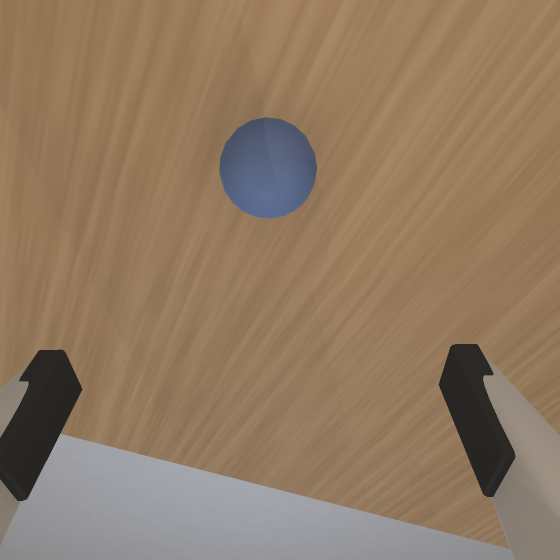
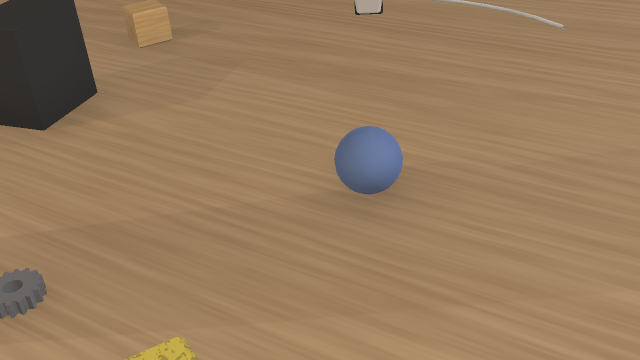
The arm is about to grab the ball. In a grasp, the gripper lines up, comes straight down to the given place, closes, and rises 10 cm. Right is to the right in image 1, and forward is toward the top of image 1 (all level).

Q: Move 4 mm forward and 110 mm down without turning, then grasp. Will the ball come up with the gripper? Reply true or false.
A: true

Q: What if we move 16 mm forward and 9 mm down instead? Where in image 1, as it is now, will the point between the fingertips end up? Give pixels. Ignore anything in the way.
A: (257, 287)

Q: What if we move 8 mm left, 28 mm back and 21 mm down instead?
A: (238, 377)

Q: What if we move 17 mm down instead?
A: (261, 318)

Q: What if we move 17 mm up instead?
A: (254, 434)
